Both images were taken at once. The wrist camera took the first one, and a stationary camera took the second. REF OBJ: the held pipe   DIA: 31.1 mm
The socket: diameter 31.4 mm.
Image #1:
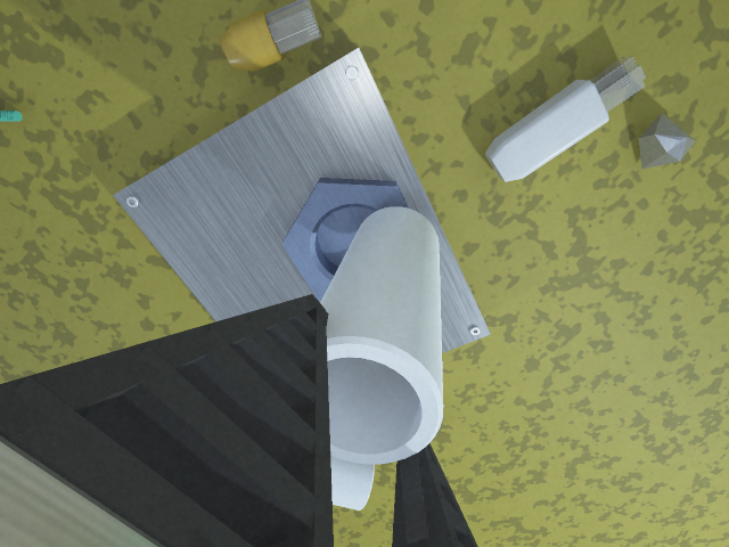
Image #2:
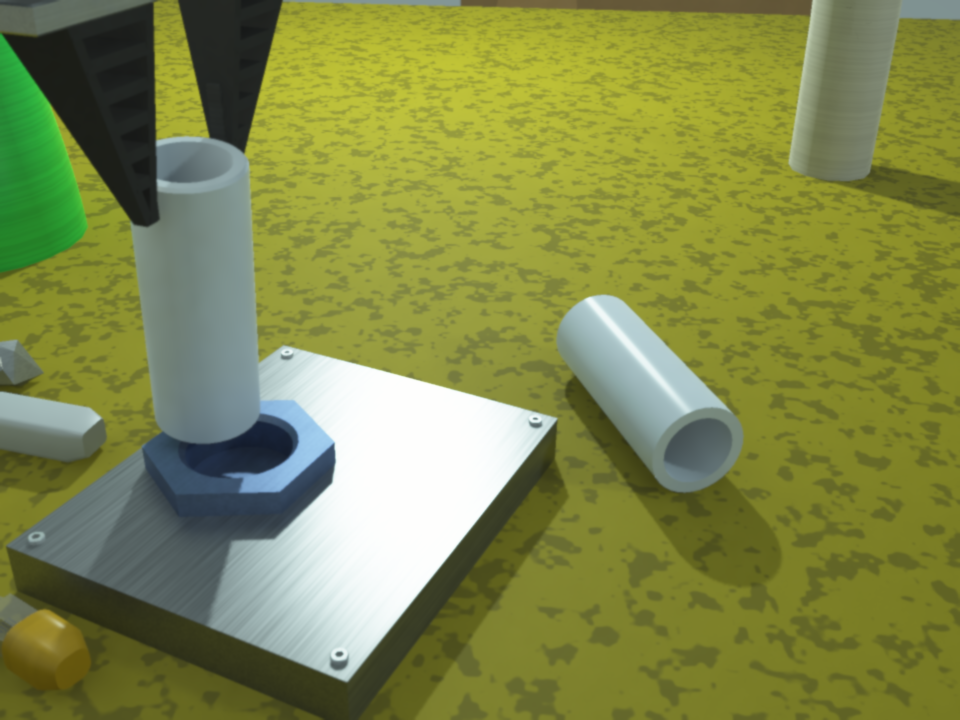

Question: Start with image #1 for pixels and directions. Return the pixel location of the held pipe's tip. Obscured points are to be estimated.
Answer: (396, 247)
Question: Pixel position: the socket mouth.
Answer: (355, 247)
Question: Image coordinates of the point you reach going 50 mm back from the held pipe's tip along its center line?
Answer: (379, 318)
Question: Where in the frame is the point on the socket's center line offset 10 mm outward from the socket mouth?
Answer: (354, 258)
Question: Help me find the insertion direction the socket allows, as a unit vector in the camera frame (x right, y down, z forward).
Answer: [0.01, -0.45, 0.89]
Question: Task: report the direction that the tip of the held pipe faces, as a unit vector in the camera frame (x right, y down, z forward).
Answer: [0.16, -0.42, 0.89]
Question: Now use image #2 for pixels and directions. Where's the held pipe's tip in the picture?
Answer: (208, 409)
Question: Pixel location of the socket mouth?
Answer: (239, 443)
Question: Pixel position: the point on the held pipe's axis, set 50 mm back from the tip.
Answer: (196, 268)
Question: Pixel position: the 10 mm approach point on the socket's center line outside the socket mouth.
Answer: (235, 415)
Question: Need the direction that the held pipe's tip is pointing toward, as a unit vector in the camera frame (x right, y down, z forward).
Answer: [-0.09, 0.80, 0.59]
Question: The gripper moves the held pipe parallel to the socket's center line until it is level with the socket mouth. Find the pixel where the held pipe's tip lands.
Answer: (209, 423)
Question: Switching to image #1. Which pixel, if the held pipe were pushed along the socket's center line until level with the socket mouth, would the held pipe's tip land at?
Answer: (395, 242)
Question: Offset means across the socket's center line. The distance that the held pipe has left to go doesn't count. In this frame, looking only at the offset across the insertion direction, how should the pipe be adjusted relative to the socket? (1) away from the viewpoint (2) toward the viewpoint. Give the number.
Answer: 1
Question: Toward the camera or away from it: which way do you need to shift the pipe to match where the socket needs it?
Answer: Away
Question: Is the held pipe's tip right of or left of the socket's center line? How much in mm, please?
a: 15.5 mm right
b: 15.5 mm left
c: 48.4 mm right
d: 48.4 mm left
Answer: a
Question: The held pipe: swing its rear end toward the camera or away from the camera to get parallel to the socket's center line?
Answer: Away
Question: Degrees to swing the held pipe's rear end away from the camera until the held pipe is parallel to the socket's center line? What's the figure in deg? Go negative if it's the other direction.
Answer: 2
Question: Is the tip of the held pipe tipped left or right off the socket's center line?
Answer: Right
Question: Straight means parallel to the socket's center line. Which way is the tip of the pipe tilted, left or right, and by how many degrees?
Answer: Right, 8 degrees
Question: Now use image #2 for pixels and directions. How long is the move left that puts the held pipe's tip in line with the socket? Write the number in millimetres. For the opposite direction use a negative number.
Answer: -7.7
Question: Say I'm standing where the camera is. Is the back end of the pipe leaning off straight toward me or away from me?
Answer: Toward
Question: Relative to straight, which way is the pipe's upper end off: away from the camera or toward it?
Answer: Its upper end is off toward the camera.
